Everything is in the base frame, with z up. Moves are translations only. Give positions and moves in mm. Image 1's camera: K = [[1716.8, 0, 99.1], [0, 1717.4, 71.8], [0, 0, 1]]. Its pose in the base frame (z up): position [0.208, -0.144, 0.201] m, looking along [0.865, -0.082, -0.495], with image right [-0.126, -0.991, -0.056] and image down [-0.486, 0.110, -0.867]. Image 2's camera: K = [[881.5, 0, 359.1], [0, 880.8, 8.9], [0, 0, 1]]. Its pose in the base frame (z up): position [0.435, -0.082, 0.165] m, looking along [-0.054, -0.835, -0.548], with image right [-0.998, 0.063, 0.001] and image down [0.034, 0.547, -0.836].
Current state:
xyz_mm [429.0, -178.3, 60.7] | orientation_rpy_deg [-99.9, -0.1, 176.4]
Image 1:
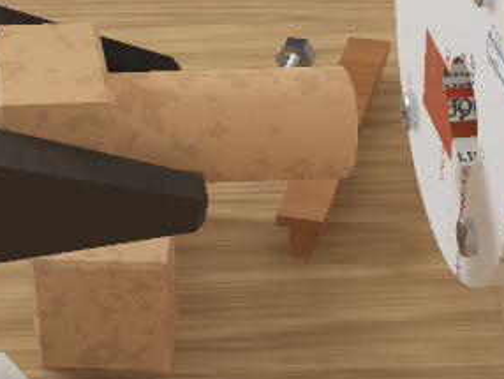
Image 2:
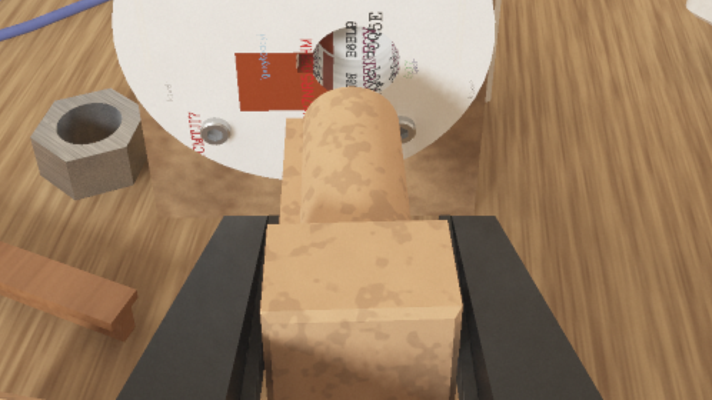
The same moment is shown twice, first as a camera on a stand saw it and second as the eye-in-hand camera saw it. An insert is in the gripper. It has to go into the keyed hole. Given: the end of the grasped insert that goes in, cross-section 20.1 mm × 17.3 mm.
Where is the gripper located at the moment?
[429.0, -178.3, 60.7]
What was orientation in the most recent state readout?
[-99.9, -0.1, 176.4]
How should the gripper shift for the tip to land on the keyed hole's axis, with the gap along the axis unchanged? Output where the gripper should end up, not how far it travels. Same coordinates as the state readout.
[427.9, -178.2, 61.1]
